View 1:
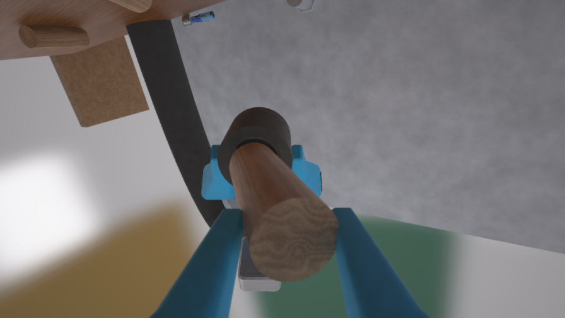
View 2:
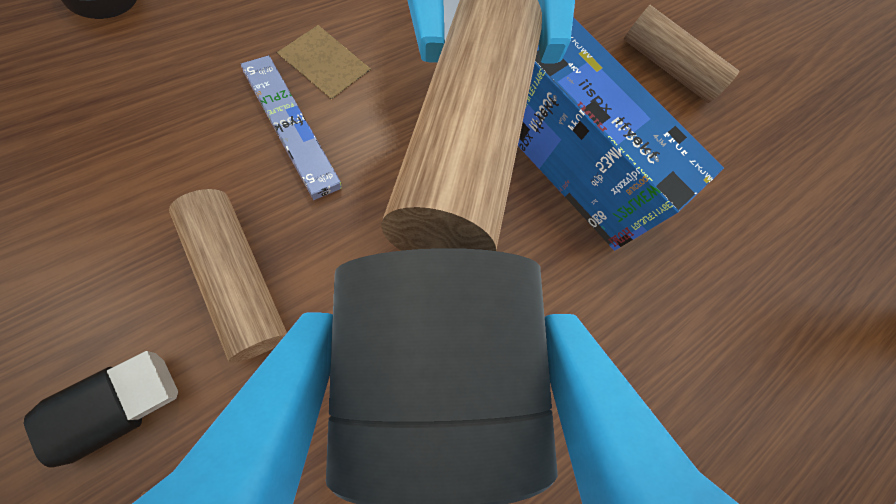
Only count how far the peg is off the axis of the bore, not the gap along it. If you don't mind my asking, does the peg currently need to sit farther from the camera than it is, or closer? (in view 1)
farther
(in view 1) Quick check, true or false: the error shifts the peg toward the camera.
True
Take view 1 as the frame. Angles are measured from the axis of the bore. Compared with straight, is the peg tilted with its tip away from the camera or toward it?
It's tilted with its tip away from the camera.
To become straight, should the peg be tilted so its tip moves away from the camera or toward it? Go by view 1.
It should be tilted so its tip moves toward the camera.
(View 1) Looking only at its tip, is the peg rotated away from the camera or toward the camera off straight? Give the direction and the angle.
Away from the camera, 15°
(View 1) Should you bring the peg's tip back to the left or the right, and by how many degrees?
The right, 12°
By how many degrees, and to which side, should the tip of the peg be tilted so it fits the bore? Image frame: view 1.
12° to the right
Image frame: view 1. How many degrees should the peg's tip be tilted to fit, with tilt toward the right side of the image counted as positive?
12°
